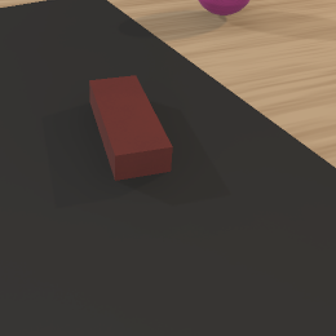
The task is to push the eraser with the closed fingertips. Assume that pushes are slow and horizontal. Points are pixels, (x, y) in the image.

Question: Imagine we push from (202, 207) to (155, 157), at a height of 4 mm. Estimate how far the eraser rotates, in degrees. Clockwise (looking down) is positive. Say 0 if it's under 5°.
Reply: 0
